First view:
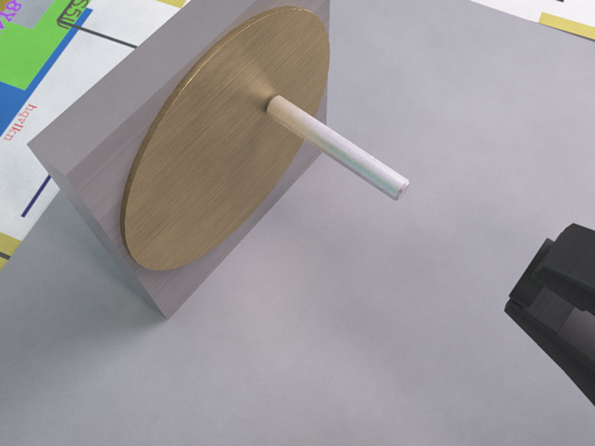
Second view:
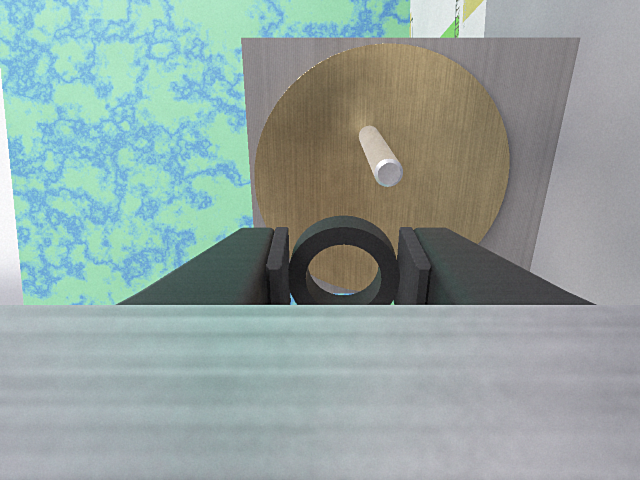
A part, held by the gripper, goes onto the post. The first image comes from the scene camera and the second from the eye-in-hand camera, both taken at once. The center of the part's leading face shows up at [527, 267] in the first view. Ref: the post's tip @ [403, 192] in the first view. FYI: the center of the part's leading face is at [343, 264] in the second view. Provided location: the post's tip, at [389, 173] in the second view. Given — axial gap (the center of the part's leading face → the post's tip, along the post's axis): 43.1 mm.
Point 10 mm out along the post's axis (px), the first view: [430, 209]
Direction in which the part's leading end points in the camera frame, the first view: [-0.79, -0.53, 0.32]
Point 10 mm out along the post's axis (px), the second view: [394, 184]
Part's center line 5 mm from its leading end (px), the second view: [343, 276]
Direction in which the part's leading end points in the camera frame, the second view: [0.04, -0.38, 0.92]
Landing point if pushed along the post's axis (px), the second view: [335, 193]
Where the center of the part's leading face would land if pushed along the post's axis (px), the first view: [399, 182]
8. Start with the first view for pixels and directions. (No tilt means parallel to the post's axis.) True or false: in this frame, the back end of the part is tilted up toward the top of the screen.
True
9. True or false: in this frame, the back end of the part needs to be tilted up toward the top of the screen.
False
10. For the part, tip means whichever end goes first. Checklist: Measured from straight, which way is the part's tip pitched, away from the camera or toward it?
The tip is pitched 2° away from the camera.
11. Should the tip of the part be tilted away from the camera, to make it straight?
No
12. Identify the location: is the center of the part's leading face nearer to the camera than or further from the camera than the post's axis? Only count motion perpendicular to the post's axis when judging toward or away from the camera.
Nearer
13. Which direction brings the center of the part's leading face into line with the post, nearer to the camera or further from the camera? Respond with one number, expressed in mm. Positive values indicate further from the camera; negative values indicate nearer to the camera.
15.2
